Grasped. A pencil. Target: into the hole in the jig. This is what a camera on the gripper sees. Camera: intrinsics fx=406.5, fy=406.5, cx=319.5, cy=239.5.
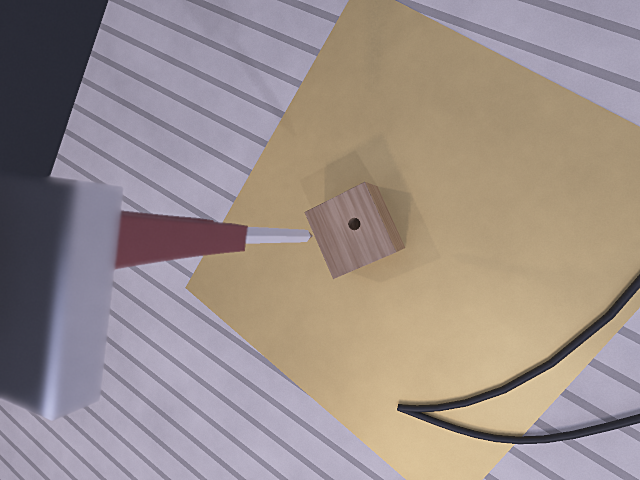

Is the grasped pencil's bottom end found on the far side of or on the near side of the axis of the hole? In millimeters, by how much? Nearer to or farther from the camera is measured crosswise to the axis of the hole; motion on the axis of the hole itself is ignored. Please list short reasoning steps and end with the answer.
Leading end at (312, 235), hole at (354, 224)
Gap along the axis ≈ 67.8 mm
Pushed straight in, it lands at (346, 231)
Its miss has a component of 8.4 px to the far side
Scale that way ≈ 1.36 px/mm
Offset = 8.4 / 1.36 = 6.2 mm
Answer: far side, 6.2 mm
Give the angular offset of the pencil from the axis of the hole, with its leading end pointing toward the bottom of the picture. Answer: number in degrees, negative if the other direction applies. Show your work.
Leading end at (312, 235)
50 mm back along its center line: (270, 235)
If it were straight, that would be at (271, 240)
The difference has a component of 5.3 px toward the top of the picture
At about 2.28 px/mm, that's 5.3 / 2.28 = 2.3 mm
Its tail end leans asin(2.3 / 50) = 3° that way, so its leading end points toward the bottom of the picture
Answer: 3
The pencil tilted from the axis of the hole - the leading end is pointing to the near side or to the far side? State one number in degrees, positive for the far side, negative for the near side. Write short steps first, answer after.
Leading end at (312, 235)
50 mm back along its center line: (270, 235)
If it were straight, that would be at (271, 240)
The difference has a component of 0.9 px to the far side
At about 2.05 px/mm, that's 0.9 / 2.05 = 0.4 mm
Its tail end leans asin(0.4 / 50) = 0° that way
Answer: 0
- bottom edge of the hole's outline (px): (354, 230)
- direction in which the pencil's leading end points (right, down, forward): [0.35, 0.00, 0.94]
